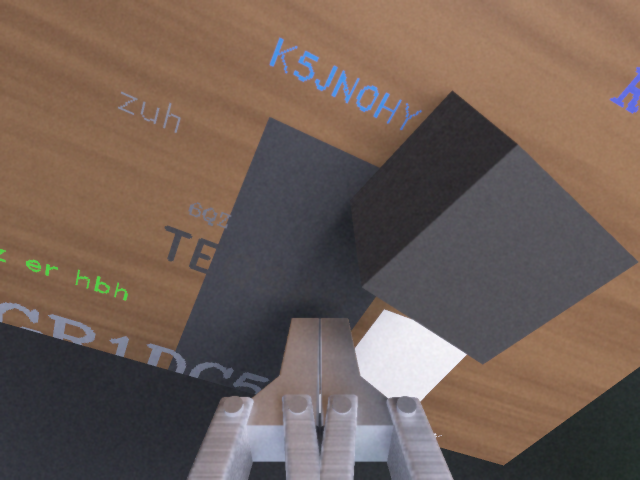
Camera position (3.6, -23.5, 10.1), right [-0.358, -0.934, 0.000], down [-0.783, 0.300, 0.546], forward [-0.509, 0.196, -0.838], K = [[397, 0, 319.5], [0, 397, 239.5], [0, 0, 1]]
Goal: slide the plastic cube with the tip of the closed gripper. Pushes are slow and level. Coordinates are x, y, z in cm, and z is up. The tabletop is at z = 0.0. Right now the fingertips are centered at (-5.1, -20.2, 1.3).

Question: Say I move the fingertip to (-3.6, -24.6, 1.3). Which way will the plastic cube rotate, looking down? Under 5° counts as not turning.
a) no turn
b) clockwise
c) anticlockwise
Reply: c
